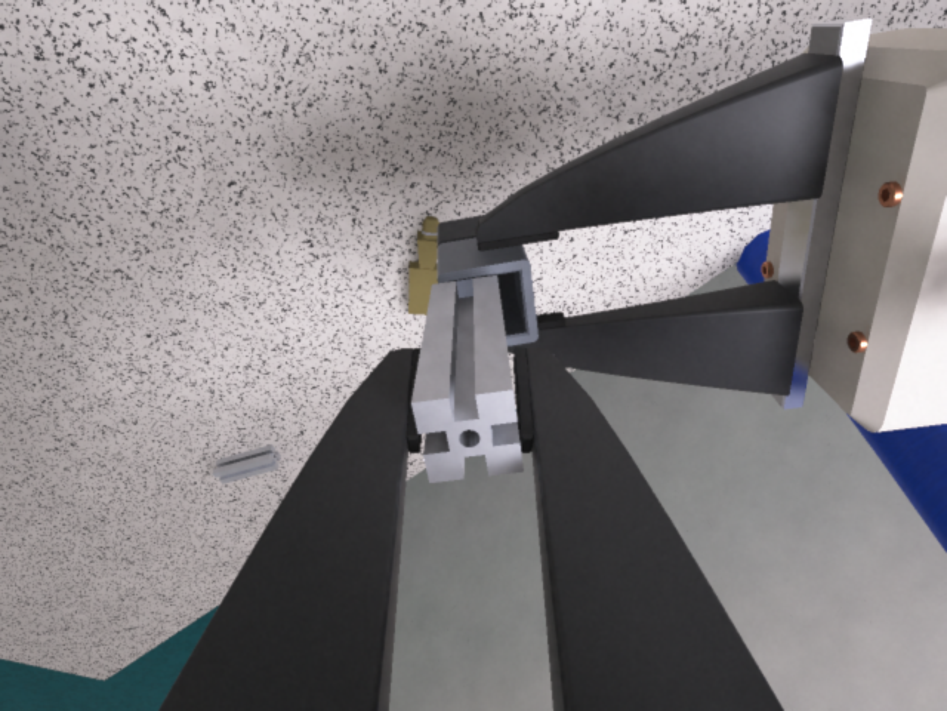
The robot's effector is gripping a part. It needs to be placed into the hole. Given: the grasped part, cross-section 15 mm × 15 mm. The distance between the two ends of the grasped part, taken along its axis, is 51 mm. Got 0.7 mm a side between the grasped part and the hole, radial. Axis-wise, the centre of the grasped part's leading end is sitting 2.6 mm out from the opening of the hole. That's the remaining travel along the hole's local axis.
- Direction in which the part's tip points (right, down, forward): [-0.01, -0.45, 0.89]

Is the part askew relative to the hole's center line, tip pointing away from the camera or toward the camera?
Away

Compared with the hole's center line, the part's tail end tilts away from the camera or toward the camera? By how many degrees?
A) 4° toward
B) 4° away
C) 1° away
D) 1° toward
A
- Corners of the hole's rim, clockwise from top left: (449, 283), (519, 271), (527, 333), (461, 344)
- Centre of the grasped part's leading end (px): (469, 310)

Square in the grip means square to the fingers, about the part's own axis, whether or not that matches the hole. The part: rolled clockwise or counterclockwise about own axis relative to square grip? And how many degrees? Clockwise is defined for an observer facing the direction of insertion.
Counterclockwise, 8°
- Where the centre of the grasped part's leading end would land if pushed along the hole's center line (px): (468, 305)

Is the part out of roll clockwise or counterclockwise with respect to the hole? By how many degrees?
Clockwise, 1°

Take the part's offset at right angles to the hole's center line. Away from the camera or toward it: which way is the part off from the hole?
toward

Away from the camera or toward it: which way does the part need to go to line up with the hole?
away
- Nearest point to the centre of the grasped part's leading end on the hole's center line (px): (490, 313)

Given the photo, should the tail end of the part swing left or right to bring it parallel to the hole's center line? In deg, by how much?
Right, 2°
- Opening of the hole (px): (489, 309)
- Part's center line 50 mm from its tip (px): (469, 433)
